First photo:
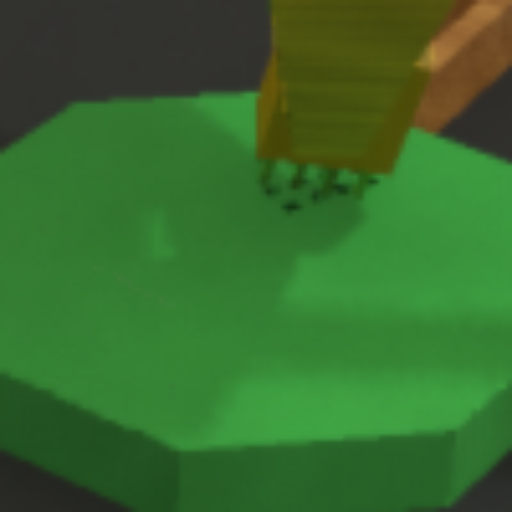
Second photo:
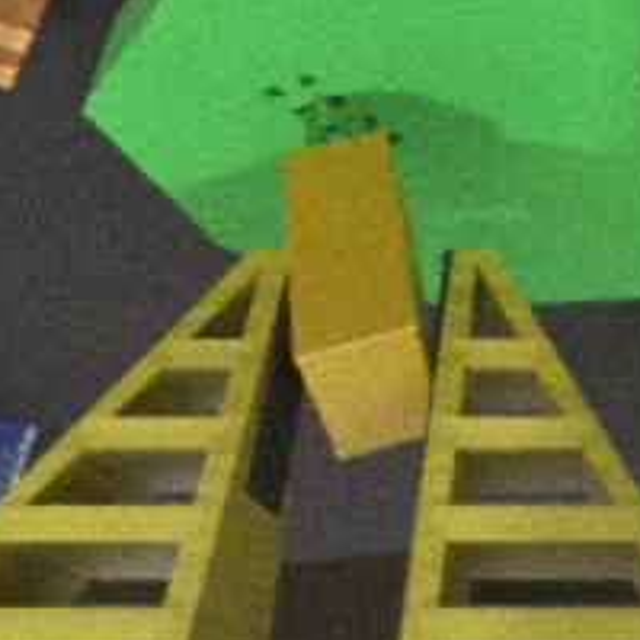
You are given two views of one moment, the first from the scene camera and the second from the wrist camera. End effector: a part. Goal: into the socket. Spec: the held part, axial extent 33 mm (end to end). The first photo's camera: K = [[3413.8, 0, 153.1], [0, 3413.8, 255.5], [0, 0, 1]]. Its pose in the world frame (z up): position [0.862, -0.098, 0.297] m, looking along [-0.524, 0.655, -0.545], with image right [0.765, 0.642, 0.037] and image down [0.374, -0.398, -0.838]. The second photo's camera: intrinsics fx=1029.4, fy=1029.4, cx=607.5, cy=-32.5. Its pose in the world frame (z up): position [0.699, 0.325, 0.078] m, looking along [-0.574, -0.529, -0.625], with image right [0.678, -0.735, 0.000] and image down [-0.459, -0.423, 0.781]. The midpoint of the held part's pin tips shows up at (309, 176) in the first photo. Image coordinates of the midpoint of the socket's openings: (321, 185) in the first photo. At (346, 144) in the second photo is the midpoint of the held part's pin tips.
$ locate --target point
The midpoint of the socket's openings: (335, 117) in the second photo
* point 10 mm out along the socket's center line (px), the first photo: (325, 130)
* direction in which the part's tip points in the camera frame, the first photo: [-0.21, 0.64, 0.74]
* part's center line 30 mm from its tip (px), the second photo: (373, 373)
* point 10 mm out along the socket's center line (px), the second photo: (321, 193)
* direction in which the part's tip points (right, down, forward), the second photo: [-0.27, -0.64, 0.72]
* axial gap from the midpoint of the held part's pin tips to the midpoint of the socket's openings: 2.4 mm
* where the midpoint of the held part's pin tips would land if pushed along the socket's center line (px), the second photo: (349, 126)
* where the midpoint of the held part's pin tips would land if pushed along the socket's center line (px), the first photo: (308, 189)
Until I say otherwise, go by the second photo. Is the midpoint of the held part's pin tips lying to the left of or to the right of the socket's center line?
right
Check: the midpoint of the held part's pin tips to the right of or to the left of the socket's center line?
right
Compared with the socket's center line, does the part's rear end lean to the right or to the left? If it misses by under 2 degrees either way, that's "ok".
right
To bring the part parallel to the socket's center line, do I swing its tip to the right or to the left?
right
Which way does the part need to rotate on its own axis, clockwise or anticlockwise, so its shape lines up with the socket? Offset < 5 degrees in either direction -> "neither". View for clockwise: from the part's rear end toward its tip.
anticlockwise
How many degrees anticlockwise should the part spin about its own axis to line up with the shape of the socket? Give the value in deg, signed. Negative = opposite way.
+30
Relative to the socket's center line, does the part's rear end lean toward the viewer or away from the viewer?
toward
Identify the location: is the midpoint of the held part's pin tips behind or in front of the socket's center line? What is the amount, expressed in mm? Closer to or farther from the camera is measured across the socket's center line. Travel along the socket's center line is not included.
behind, 1.7 mm
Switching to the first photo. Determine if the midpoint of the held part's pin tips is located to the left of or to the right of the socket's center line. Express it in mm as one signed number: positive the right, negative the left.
-2.0
